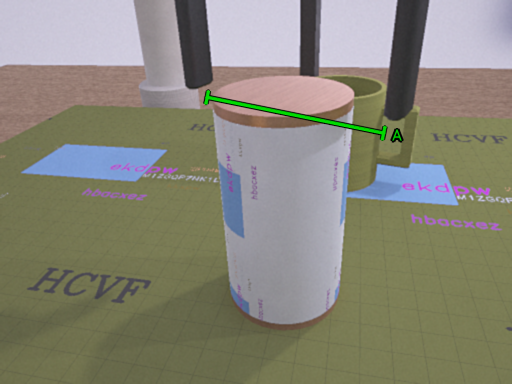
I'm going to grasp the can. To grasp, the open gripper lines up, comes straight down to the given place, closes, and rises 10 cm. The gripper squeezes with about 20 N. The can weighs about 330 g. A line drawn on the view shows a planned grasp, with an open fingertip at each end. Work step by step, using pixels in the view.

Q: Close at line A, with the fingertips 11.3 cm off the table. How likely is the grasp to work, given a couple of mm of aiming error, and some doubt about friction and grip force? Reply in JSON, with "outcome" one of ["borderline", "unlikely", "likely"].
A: Open fingertips: (207, 97) and (383, 133)
Way in: clear.
The fingers overlap it by 0.9 cm from their tips.
Width at the pads: 6.5 cm
Once gripped, the pads press on it head-on.
Weight: about 330 g
Center of mass: (283, 204), 0.2 cm horizontally from the middle of where it's gripped
The pads can hold that.
Answer: {"outcome": "likely"}
